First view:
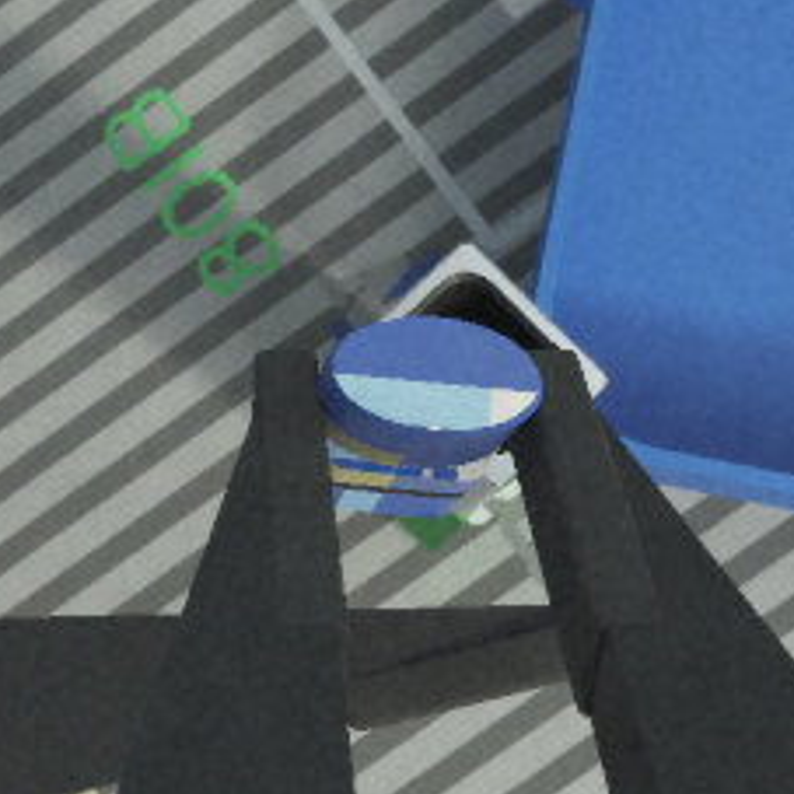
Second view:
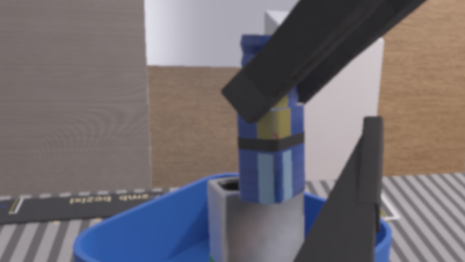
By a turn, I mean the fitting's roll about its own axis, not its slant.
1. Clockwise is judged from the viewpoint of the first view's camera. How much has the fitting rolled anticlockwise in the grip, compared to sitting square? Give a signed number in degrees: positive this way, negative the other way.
-6
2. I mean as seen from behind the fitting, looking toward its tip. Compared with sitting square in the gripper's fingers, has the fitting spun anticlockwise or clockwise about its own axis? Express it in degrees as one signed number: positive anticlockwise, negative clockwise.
-6
